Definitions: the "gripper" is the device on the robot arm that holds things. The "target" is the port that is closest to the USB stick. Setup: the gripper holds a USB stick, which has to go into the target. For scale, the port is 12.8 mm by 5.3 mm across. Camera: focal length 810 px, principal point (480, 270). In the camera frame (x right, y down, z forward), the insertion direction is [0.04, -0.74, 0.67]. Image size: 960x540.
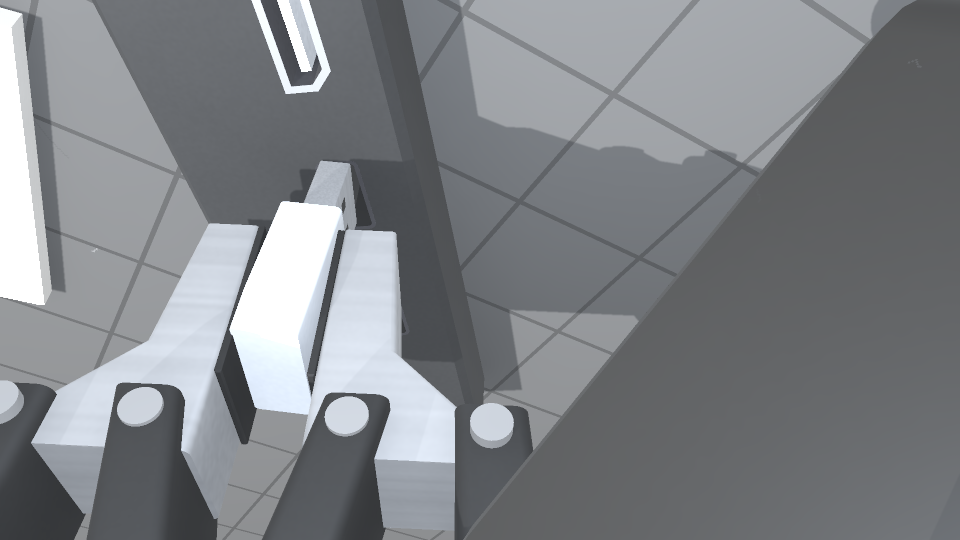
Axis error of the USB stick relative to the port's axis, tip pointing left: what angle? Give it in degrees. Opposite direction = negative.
-5
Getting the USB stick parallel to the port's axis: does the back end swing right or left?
right
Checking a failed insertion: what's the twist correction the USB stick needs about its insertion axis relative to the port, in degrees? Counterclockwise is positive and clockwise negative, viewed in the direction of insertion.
9°
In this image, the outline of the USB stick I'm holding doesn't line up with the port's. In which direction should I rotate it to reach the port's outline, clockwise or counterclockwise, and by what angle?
Counterclockwise, 9°.
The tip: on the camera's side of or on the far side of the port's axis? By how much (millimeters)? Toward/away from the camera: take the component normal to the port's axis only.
camera's side, 1.0 mm
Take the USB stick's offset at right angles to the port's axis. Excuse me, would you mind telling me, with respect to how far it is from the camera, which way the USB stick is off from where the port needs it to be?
Too near the camera
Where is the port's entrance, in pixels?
(346, 196)
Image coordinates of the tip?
(339, 191)
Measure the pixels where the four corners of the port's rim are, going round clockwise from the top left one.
(318, 166), (353, 163), (372, 225), (340, 227)
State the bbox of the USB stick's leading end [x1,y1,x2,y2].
[320, 159, 357, 222]
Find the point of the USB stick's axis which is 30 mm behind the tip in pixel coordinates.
(282, 348)
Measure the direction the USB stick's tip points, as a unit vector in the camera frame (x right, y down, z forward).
[0.12, -0.72, 0.68]
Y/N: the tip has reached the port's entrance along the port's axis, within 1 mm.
yes
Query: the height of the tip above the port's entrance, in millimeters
0.4 mm
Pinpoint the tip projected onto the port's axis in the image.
(346, 198)
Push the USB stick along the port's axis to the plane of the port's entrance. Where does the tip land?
(339, 190)
